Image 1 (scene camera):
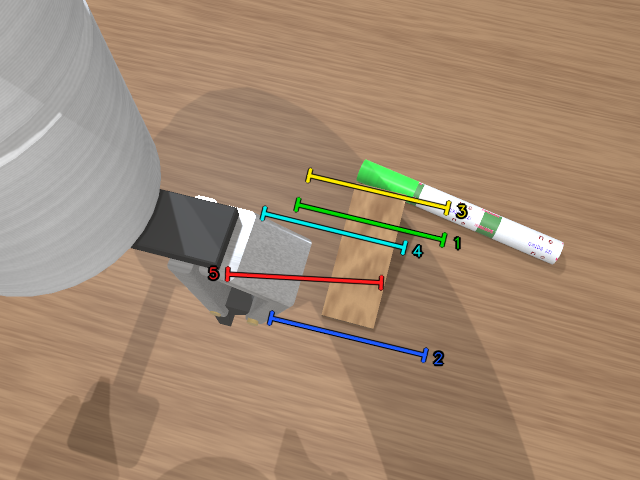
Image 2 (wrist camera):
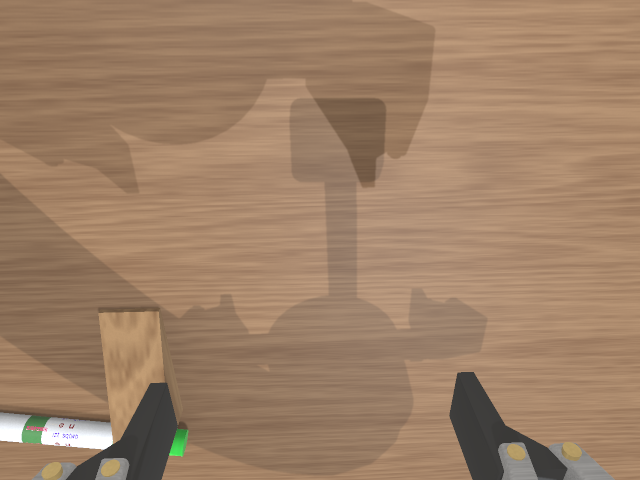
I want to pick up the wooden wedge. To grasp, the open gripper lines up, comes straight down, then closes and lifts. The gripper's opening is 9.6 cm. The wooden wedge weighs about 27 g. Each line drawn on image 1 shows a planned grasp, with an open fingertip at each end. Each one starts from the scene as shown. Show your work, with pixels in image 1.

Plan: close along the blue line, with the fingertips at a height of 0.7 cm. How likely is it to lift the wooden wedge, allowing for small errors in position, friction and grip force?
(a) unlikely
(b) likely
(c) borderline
Open fingertips: (270, 318) and (424, 355)
Way in: clear.
Between the pads: nothing. They close 0.4 cm short of it.
Answer: a

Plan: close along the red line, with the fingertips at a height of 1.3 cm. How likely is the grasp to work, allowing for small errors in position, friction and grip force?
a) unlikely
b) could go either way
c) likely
Open fingertips: (227, 274) and (381, 282)
Way in: a finger hits the wooden wedge at (389, 266).
Answer: a

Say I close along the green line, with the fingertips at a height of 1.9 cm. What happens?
Open fingertips: (297, 204) and (443, 239)
Way in: clear.
The fingers overlap it by 0.8 cm from their tips.
Width at the pads: 3.3 cm
Once gripped, the pads press on it head-on.
Weight: about 27 g
Center of mass: (367, 242), 1.1 cm horizontally from the middle of where it's gripped
The pads can hold that.
Answer: It's held firmly, and lifts cleanly.

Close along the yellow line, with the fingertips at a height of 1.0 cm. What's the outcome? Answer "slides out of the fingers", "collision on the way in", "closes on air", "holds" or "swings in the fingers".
Open fingertips: (309, 175) and (447, 208)
Way in: a finger hits the marker at (458, 204).
Answer: collision on the way in
